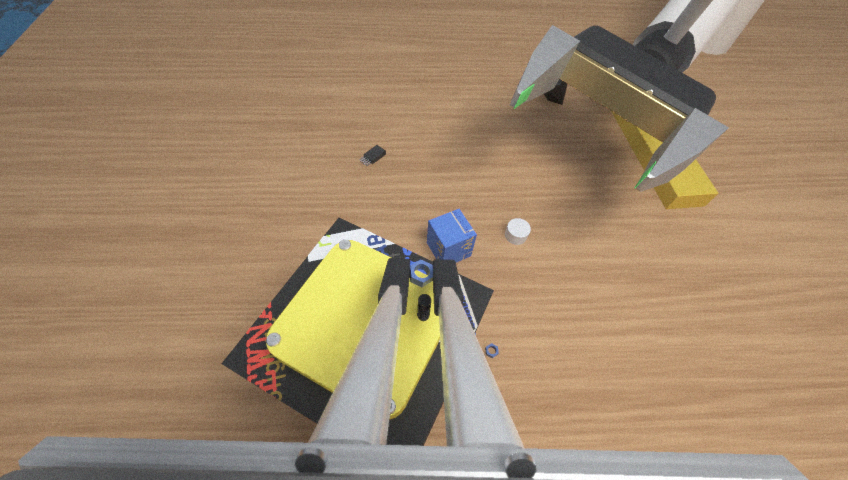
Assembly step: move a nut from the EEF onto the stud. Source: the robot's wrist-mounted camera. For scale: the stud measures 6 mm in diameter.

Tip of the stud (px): (424, 299)
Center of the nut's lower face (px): (420, 276)
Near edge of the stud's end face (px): (424, 306)
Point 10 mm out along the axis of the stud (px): (425, 289)
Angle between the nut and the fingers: 51.1°
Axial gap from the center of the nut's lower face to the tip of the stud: 2.8 mm
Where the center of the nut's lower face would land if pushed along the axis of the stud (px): (420, 279)
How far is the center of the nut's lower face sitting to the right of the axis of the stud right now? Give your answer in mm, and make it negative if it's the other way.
-2.6
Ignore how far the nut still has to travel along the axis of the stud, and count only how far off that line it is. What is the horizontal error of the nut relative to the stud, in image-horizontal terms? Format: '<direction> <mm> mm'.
left 2.6 mm
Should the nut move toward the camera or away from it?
toward
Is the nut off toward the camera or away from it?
away
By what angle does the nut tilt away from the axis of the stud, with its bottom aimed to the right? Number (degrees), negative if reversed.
-6.8
